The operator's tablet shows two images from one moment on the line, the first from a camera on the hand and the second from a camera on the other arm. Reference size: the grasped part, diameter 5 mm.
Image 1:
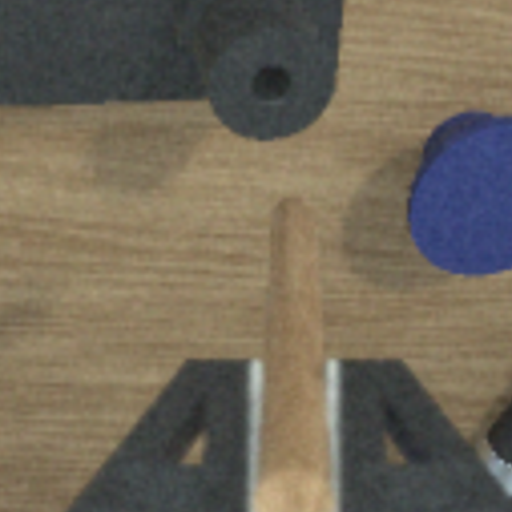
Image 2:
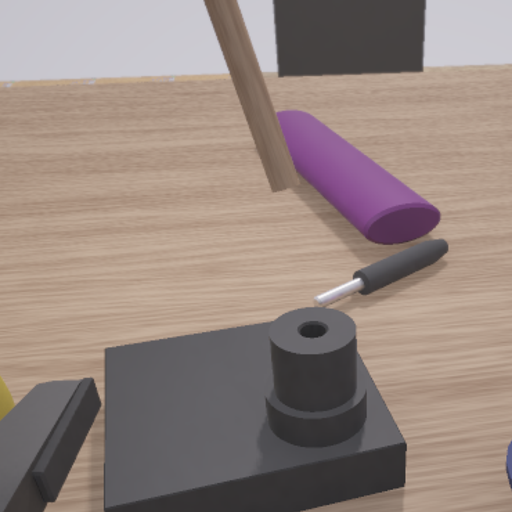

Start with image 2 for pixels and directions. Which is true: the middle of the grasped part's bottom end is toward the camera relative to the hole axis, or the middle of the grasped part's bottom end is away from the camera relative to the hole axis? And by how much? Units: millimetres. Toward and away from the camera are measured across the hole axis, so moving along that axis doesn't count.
Toward, 1 mm

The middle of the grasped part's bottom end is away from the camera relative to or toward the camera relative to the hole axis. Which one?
Toward

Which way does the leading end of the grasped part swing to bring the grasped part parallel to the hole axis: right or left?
Left

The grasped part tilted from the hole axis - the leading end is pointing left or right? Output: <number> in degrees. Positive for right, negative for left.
16

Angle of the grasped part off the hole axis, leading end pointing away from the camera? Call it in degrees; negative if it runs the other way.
-16

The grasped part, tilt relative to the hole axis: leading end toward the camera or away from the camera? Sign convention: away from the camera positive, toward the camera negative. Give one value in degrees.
-16
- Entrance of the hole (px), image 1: (272, 85)
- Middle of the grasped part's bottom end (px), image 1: (294, 217)
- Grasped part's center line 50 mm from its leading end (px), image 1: (294, 415)
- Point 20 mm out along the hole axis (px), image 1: (305, 168)
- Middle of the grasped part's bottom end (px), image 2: (286, 187)
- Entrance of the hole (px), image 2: (312, 329)
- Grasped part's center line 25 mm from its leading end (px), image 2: (232, 34)
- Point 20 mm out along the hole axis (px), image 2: (308, 235)
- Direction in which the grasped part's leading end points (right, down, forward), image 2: [0.30, 0.90, 0.32]
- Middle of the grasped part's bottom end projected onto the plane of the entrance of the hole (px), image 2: (296, 332)
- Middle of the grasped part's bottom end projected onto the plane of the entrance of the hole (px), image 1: (247, 87)

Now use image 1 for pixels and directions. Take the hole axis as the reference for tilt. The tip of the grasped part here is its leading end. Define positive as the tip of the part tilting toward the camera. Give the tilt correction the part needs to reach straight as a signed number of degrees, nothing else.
22

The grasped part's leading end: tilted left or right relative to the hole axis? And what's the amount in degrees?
Right, 5°
